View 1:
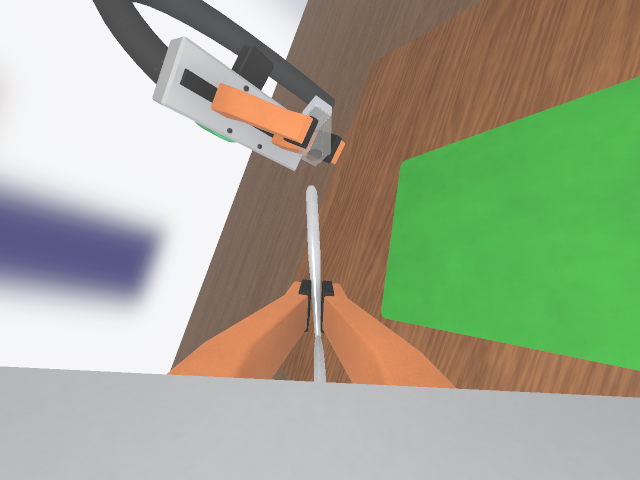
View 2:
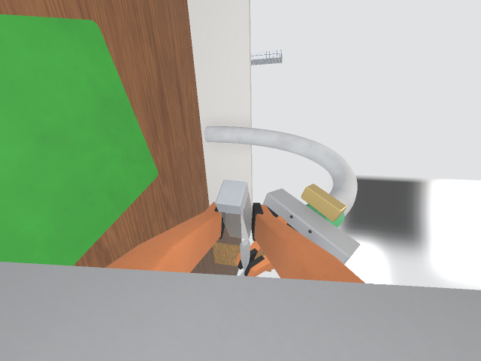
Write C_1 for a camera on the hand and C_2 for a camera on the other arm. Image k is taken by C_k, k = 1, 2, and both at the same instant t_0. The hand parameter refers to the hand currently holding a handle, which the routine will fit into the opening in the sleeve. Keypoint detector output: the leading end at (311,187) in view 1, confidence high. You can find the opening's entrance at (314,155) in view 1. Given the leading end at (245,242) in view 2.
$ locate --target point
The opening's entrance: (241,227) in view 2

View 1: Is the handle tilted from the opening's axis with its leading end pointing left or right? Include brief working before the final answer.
Leading end at (311,187)
50 mm back along its center line: (314,261)
If it were straight, that would be at (306,259)
The difference has a component of 8.0 px right
At about 1.72 px/mm, that's 8.0 / 1.72 = 4.7 mm
Its back end leans asin(4.7 / 50) = 5° that way, so its leading end points left
So: Left
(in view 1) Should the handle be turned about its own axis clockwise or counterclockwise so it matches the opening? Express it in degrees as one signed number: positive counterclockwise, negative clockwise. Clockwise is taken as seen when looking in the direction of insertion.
-36
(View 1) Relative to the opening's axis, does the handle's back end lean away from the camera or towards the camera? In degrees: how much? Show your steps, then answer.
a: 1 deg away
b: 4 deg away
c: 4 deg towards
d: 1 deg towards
Leading end at (311,187)
50 mm back along its center line: (314,261)
If it were straight, that would be at (306,259)
The difference has a component of 2.2 px away from the camera
At about 0.61 px/mm, that's 2.2 / 0.61 = 3.6 mm
Its back end leans asin(3.6 / 50) = 4° that way, so its leading end points towards the camera
So: b
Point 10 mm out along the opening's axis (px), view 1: (313,166)
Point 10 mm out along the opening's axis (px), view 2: (243,232)
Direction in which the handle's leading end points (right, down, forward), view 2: [-0.03, -0.63, -0.78]
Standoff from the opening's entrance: 26.5 mm
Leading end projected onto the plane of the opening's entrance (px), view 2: (240,229)
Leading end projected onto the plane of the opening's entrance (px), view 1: (313,156)
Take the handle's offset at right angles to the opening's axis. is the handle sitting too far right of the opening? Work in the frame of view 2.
no
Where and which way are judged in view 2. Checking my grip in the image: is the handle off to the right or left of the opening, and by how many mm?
Left, 1.3 mm
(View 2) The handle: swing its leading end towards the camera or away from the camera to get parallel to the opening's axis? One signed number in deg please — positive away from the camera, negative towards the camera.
3
